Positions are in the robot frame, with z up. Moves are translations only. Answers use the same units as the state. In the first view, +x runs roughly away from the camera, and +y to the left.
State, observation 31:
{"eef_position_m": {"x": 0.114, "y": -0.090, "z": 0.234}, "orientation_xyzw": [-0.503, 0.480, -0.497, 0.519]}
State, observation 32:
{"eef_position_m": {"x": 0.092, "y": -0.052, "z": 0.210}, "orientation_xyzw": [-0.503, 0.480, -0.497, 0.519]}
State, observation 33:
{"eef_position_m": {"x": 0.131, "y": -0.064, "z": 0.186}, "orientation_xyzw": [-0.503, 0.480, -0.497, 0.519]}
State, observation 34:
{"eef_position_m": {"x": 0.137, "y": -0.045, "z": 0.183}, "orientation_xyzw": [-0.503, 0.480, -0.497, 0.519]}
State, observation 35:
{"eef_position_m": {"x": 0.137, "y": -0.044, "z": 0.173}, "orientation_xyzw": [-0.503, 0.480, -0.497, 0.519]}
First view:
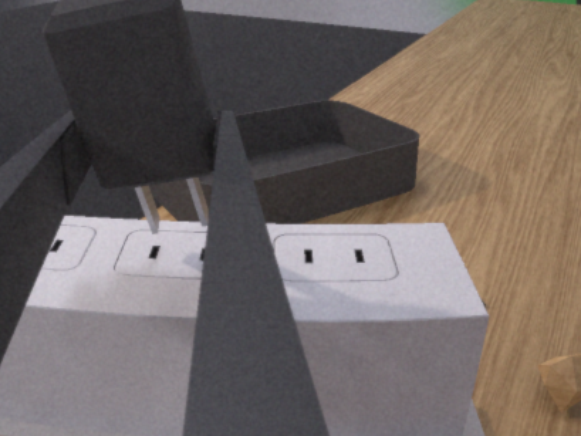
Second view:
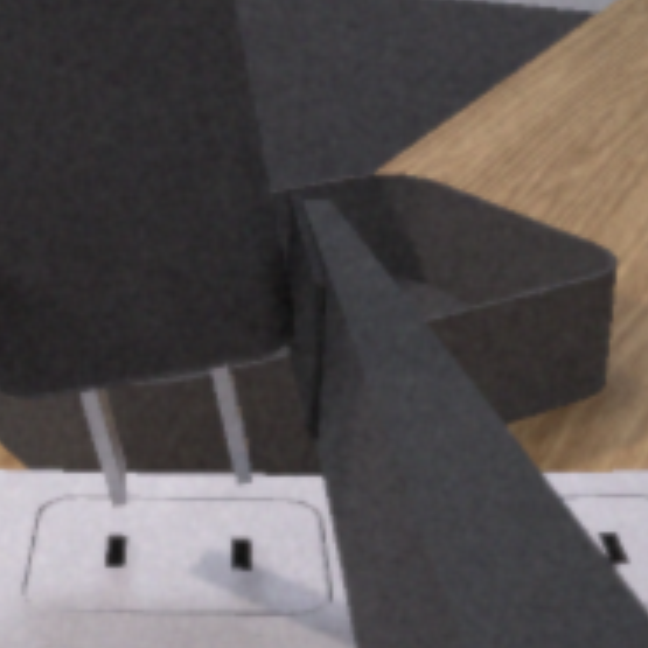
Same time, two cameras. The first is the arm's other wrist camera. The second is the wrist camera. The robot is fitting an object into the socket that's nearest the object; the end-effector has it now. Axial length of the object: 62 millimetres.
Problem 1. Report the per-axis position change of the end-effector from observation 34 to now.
{"x": 0.000, "y": 0.001, "z": -0.010}
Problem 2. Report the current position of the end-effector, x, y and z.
{"x": 0.137, "y": -0.044, "z": 0.173}
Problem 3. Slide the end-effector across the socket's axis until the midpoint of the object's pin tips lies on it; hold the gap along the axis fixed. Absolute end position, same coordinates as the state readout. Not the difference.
{"x": 0.133, "y": -0.044, "z": 0.173}
